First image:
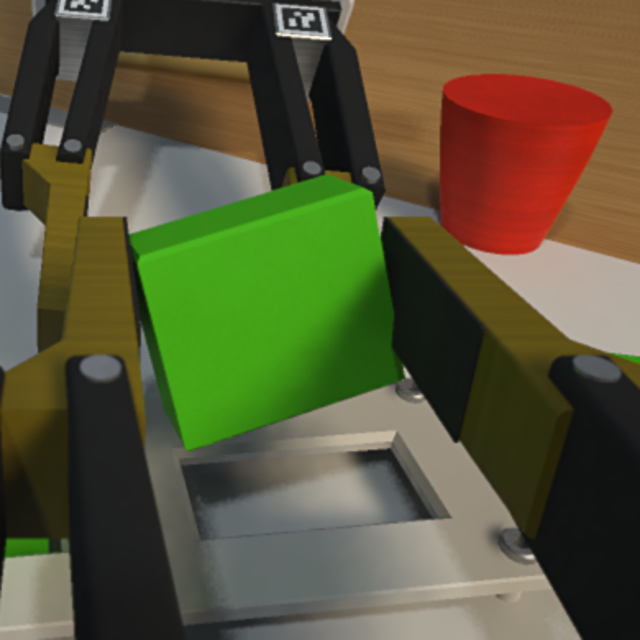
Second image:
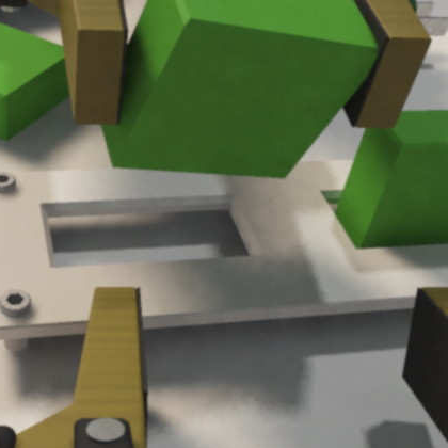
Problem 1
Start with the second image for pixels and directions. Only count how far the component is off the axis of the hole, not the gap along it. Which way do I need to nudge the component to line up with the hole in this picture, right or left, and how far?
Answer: Left, 6.2 mm

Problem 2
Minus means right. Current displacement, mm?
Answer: -6.2 mm

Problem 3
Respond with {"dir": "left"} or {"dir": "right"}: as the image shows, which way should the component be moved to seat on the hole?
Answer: {"dir": "left"}

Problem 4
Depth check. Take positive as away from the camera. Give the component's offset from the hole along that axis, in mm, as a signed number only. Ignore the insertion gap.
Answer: +2.0

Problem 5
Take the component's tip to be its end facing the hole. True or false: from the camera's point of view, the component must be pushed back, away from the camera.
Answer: False

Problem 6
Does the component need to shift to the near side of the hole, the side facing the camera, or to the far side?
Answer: near

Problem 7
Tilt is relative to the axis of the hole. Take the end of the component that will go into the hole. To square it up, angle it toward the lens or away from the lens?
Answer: Toward the lens

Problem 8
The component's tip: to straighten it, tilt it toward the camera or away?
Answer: Toward, by 9.4°.

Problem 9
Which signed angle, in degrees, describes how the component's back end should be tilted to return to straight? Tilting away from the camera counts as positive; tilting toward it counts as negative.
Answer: +9.4°

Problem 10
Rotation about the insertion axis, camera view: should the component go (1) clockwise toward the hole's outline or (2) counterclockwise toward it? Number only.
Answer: 1

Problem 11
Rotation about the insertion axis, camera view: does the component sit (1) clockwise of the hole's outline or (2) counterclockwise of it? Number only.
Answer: 2

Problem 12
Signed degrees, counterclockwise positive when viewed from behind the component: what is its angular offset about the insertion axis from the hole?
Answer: +5.4

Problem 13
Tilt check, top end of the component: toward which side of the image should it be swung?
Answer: Left

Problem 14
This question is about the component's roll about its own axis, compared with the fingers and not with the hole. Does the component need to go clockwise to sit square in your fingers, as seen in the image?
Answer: Yes

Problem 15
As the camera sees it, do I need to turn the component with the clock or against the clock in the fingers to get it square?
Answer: with
